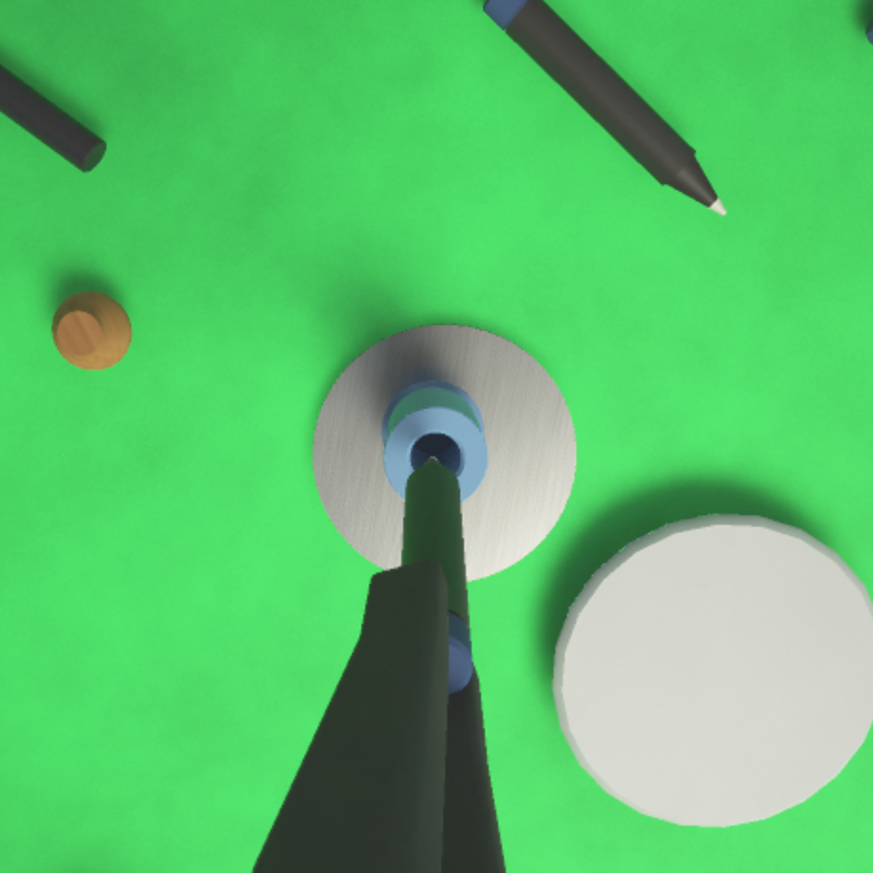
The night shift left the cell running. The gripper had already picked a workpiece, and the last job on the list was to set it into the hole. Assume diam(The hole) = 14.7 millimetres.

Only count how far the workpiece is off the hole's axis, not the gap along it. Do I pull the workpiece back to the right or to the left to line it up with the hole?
right

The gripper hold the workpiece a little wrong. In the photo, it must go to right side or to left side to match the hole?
Right side

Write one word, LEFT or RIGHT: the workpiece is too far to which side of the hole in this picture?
LEFT

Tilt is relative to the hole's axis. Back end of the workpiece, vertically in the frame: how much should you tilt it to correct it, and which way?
10.9°, up

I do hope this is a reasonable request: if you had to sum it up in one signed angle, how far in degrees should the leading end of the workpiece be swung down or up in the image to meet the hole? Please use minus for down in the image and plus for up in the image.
-10.9°
